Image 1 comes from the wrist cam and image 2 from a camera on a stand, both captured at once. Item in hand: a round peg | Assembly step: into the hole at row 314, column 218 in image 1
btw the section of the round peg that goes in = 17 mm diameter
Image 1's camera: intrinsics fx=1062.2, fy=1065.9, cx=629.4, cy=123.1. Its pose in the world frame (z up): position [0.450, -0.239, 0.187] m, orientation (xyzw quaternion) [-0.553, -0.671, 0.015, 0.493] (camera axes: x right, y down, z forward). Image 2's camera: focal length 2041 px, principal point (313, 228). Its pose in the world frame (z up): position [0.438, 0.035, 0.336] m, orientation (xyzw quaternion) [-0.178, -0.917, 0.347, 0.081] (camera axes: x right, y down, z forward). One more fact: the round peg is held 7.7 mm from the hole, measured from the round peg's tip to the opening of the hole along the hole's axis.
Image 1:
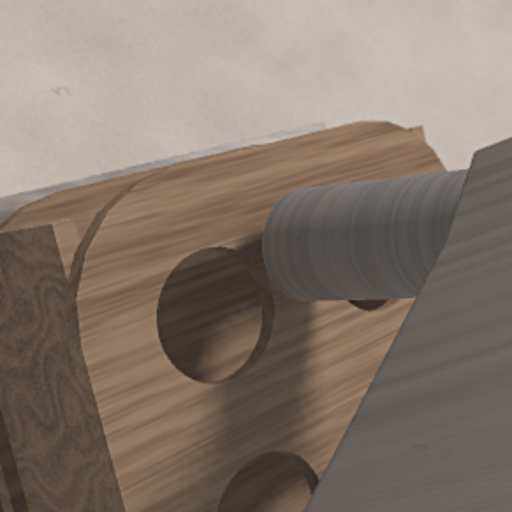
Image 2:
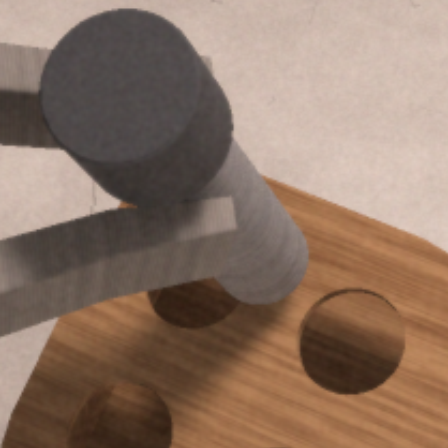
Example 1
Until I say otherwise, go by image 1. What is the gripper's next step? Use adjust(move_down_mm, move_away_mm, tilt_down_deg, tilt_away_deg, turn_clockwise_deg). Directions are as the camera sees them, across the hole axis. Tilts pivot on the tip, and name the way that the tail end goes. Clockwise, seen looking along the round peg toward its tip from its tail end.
adjust(8.7, -10.8, -2, -1, 0)
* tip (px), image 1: (308, 244)
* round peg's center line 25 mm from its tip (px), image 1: (432, 234)
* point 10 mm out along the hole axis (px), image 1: (262, 310)
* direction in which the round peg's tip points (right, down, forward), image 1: [-0.85, 0.11, 0.52]
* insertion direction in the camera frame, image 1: [-0.83, 0.15, 0.54]
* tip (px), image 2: (261, 258)
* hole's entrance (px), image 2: (195, 276)
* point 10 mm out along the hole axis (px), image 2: (182, 260)
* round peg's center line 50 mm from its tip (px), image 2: (194, 176)
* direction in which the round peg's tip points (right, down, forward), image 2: [0.18, 0.26, 0.95]
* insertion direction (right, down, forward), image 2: [0.18, 0.31, 0.94]
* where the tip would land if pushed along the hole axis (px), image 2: (270, 270)
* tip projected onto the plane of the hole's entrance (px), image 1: (275, 249)
